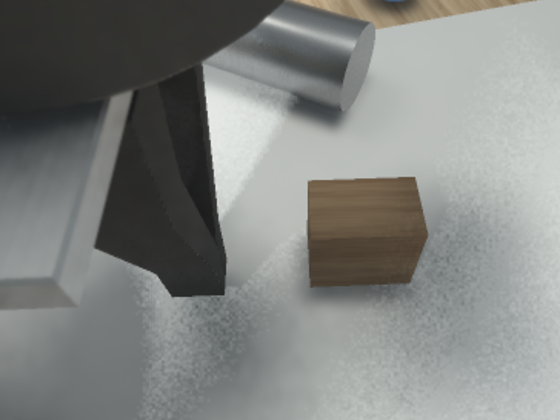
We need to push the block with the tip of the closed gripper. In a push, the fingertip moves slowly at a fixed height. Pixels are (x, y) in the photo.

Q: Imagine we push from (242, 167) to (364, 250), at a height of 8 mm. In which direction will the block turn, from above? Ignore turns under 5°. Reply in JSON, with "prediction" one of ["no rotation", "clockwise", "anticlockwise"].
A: {"prediction": "anticlockwise"}
